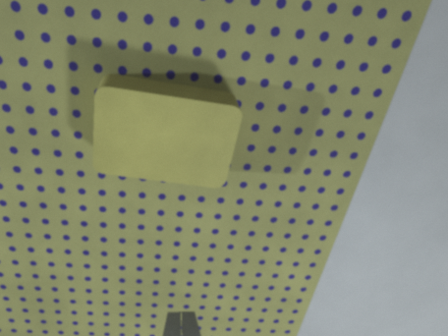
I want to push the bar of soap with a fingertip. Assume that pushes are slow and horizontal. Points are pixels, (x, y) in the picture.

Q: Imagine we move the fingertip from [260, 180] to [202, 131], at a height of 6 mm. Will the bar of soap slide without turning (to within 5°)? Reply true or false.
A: false
